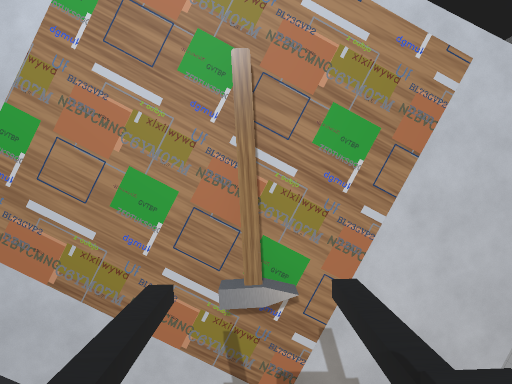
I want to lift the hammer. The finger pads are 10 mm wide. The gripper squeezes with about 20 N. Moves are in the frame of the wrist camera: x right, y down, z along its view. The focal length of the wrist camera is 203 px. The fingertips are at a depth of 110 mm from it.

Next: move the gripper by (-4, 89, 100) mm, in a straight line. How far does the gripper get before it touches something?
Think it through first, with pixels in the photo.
Path of the gripper's tip: (253, 289) to (250, 328)
Height above the table: 113 mm to 17 mm
Nothing is in the way.
Answer: All the way

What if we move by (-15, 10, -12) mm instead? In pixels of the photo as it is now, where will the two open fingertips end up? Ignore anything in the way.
(133, 323) and (308, 318)

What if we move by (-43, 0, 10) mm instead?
(109, 283) and (251, 278)

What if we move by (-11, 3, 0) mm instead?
(153, 296) and (309, 291)

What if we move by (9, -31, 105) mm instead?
(223, 213) and (302, 211)
